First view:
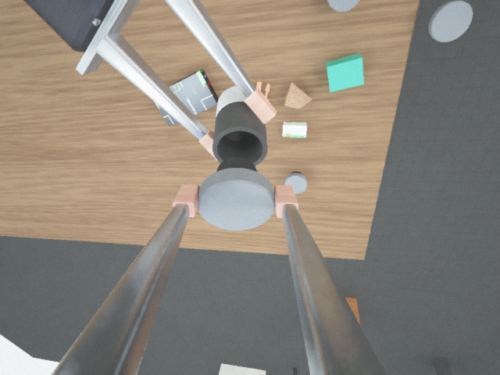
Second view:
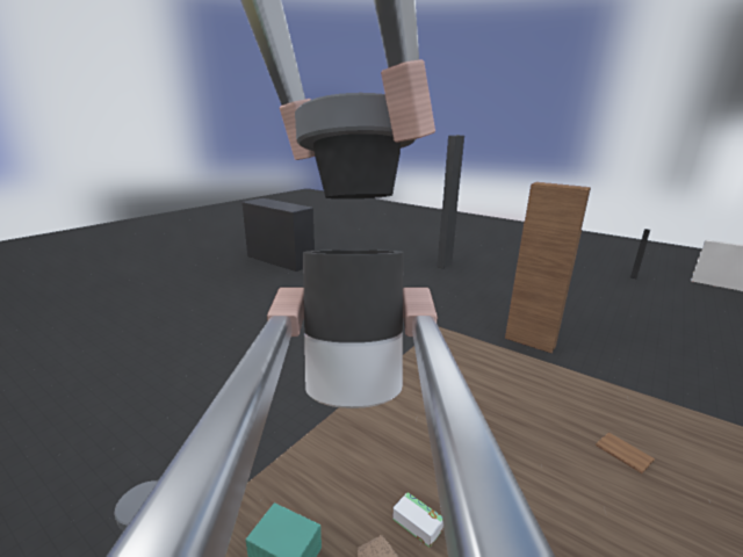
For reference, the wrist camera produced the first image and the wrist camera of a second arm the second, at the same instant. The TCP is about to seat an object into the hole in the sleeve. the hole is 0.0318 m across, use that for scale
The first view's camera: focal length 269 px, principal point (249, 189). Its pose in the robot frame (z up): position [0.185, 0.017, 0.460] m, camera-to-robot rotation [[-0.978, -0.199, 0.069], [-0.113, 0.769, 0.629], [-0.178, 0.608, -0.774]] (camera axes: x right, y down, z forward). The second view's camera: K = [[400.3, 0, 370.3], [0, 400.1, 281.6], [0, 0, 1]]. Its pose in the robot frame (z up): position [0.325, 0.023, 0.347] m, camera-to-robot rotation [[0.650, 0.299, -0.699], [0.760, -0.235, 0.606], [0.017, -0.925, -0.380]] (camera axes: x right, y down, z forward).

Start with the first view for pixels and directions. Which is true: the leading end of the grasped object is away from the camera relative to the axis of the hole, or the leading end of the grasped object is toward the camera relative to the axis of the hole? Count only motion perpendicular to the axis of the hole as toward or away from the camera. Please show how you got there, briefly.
The first view: leading end at (236, 172), hole at (240, 149)
The second view: leading end at (359, 196), hole at (353, 251)
Let g be the gap along the axis, d the offset away from the first view's camera, and s the offset to the right in the first view
s ≈ -1.8 mm
In the first view it looks 14.4 mm out along the axis: 0.64 g + 0.77 d + 0.01 s = 14.4
In the second view it looks 20.7 mm out along the axis: 1.0 g + 0.03 d + 0.04 s = 20.7
Solving: g = 20.7 mm, d = 1.5 mm
Answer: Away

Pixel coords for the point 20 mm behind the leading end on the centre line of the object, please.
(236, 195)

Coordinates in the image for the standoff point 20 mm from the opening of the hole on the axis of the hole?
(239, 170)

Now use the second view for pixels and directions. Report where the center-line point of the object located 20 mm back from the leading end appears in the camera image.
(357, 141)

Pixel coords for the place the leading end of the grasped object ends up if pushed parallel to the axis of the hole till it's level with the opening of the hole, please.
(359, 251)

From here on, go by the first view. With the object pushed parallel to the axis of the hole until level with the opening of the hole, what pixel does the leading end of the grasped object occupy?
(237, 151)

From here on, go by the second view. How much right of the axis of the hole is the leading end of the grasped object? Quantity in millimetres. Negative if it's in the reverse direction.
2.3

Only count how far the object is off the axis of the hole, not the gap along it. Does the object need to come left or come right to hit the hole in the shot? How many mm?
Left, 2.3 mm
